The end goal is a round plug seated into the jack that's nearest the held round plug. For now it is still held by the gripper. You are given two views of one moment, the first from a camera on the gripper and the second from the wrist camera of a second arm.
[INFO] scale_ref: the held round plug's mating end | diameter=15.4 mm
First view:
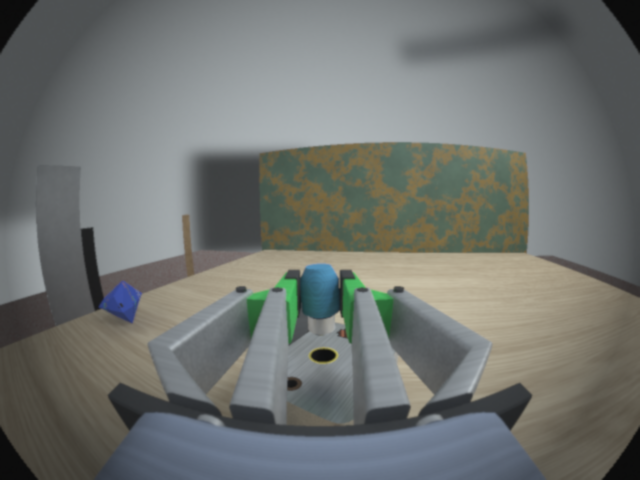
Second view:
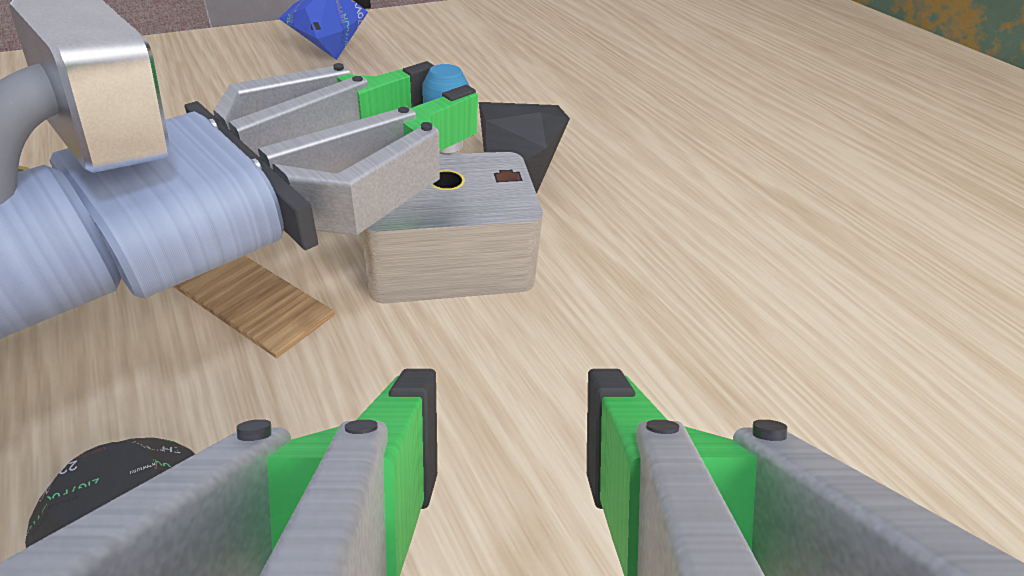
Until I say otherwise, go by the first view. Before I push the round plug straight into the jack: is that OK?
Not yet. Shift the round plug 1 mm towards the camera. Then slide it straight in.
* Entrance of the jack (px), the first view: (323, 355)
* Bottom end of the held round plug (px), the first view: (322, 331)
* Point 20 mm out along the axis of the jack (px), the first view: (322, 327)
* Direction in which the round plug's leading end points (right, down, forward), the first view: [0.05, 0.99, 0.10]
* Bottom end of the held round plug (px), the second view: (446, 149)
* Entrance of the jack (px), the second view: (446, 179)
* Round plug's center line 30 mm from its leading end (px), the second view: (446, 90)
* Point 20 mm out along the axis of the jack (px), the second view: (446, 144)
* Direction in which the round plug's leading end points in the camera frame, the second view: [-0.05, 0.76, 0.65]
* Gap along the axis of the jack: 17 mm
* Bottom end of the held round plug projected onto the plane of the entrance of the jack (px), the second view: (447, 179)
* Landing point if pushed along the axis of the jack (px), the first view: (322, 354)
